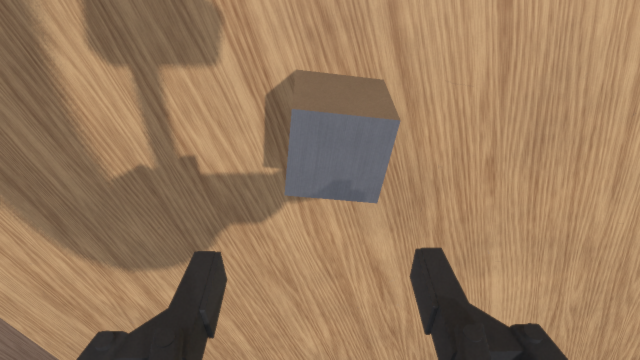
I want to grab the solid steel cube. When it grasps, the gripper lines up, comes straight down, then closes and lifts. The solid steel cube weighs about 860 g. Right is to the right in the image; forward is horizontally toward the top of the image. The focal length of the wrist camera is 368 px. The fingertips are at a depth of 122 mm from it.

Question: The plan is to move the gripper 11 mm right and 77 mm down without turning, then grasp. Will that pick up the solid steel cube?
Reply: Yes.
